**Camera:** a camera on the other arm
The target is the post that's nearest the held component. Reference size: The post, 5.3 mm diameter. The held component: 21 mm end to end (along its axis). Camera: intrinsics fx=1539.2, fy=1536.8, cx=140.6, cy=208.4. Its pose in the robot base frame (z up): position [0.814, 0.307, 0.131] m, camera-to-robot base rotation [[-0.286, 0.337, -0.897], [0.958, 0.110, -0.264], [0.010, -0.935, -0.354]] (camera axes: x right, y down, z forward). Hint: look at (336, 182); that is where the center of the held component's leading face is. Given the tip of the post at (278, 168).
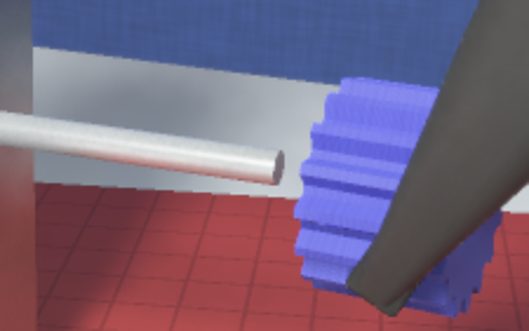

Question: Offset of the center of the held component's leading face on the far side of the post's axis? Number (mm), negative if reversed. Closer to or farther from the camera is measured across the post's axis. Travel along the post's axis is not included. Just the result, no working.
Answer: -0.7
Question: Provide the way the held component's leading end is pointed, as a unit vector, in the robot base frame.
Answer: [-0.20, -0.98, 0.00]
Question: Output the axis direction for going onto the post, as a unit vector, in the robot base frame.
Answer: [-0.11, -0.99, 0.00]
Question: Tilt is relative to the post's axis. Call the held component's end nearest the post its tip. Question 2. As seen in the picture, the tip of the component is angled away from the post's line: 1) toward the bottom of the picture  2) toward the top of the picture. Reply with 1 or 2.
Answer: 2
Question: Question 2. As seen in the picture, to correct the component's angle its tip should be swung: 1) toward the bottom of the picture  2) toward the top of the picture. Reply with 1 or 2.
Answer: 1
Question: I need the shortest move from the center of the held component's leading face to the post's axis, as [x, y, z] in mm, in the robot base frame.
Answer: [-1.0, 0.1, 0.6]
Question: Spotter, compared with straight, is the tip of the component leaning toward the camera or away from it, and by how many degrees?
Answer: Away from the camera, 5°
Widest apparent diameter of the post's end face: 36 px
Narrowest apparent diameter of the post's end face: 10 px
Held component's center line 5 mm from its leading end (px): (368, 188)
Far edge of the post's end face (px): (283, 168)
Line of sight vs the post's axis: 74 deg
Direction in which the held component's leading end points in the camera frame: [-0.88, -0.17, 0.44]
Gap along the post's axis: 9.1 mm
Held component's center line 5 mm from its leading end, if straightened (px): (369, 187)
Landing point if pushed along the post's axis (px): (276, 174)
